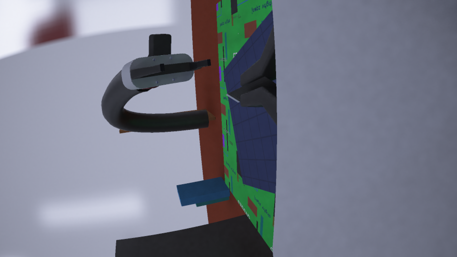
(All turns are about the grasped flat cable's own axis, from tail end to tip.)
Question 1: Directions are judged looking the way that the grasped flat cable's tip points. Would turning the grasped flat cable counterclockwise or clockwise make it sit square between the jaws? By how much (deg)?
Counterclockwise, 29°
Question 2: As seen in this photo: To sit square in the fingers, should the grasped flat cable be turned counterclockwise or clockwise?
Counterclockwise
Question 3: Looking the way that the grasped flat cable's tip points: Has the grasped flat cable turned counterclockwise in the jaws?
No
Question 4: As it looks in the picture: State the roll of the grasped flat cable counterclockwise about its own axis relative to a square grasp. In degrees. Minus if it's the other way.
-29
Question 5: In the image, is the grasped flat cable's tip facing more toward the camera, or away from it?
Away
